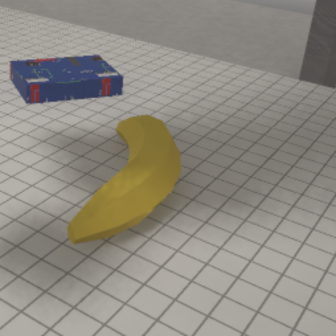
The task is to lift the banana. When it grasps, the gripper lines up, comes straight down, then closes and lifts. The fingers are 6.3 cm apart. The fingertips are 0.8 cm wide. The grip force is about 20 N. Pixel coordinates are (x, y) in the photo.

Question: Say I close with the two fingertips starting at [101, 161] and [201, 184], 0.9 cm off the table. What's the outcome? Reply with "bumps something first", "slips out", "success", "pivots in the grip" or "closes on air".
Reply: success
